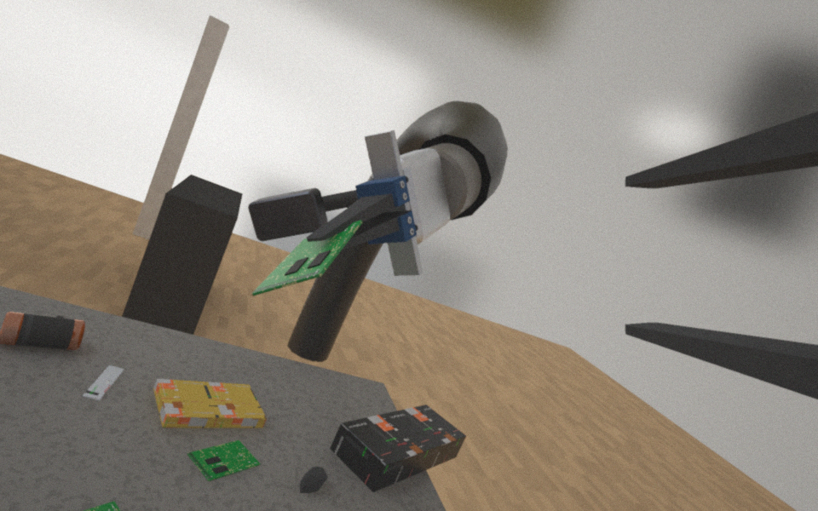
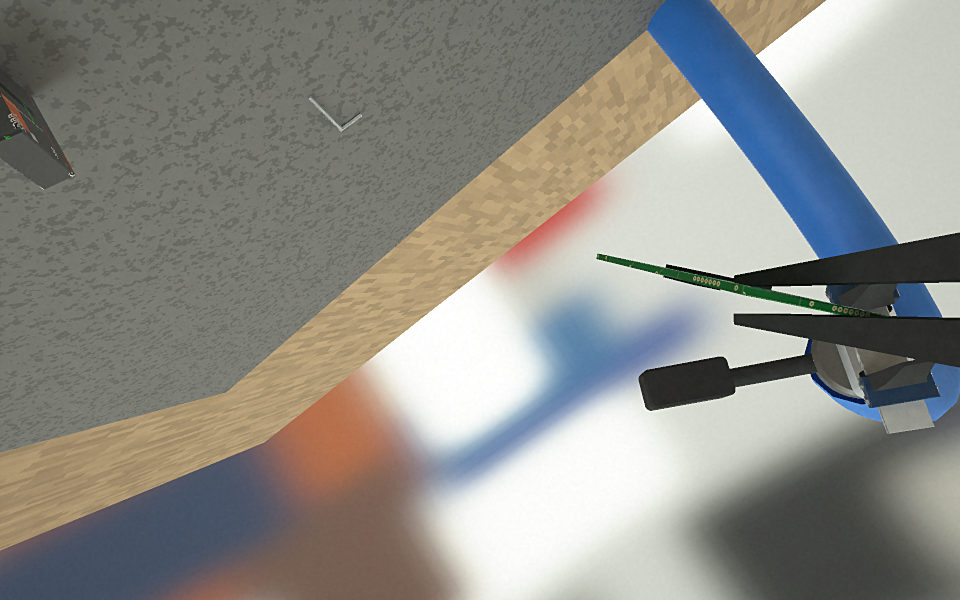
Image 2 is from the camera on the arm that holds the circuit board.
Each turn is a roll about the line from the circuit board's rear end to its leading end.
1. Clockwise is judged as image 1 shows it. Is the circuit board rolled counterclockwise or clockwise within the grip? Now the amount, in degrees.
counterclockwise, 10 deg
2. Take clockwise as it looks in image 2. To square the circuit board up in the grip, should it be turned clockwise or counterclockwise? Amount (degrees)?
counterclockwise, 10 deg
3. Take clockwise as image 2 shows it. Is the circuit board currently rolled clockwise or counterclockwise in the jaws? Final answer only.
clockwise
